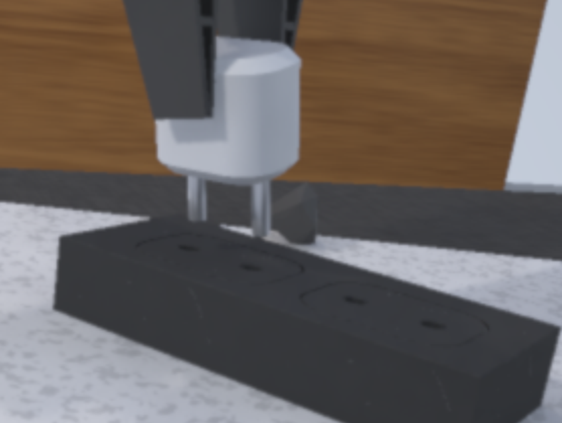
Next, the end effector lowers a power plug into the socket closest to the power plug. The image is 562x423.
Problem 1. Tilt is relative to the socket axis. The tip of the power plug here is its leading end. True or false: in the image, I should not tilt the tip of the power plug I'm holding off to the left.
False
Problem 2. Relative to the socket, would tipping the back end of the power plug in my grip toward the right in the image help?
Yes
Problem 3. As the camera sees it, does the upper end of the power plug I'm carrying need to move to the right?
Yes
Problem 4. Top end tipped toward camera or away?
toward
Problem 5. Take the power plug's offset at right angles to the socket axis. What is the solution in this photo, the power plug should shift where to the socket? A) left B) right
A
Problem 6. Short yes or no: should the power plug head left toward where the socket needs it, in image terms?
Yes
